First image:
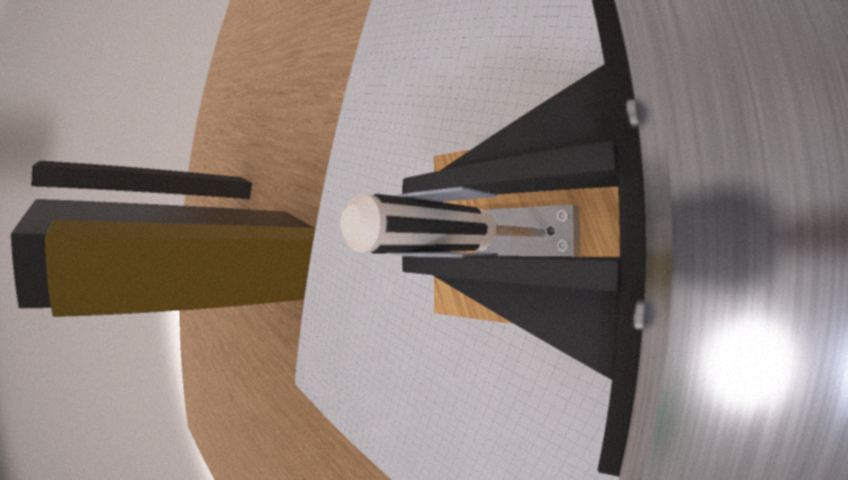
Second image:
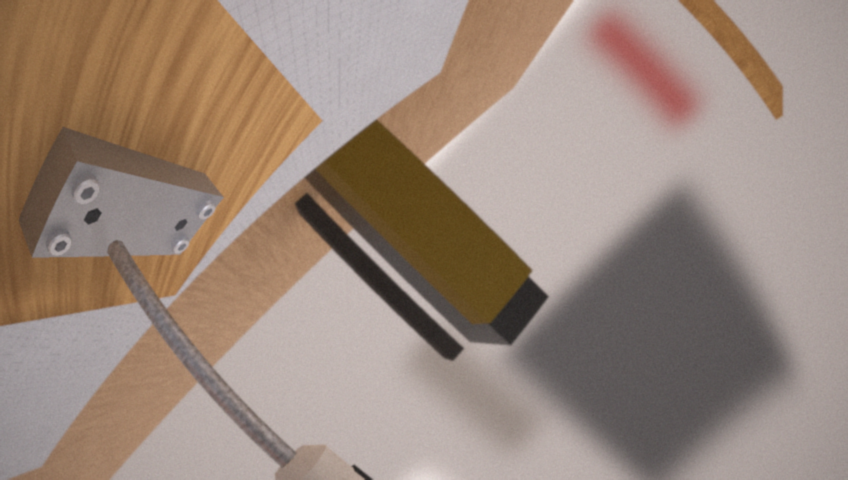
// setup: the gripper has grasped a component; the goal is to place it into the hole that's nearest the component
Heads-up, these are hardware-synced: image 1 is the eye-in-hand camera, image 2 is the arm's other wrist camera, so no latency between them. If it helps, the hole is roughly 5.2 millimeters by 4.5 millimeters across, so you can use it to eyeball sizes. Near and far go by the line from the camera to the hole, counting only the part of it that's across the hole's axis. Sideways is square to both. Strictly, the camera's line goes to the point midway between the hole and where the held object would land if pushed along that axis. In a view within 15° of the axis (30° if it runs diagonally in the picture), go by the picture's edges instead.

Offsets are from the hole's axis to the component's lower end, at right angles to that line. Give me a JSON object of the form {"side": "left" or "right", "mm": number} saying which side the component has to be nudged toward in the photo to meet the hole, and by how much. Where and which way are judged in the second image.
{"side": "left", "mm": 1.2}
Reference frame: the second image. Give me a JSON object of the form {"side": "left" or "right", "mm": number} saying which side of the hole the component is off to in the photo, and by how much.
{"side": "right", "mm": 1.2}
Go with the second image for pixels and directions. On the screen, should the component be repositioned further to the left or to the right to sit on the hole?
It should be repositioned further to the left.
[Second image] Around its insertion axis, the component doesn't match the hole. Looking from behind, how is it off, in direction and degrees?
Counter-clockwise by 19.5°
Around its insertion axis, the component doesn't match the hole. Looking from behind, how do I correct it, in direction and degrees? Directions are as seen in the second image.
Clockwise by 19.5°
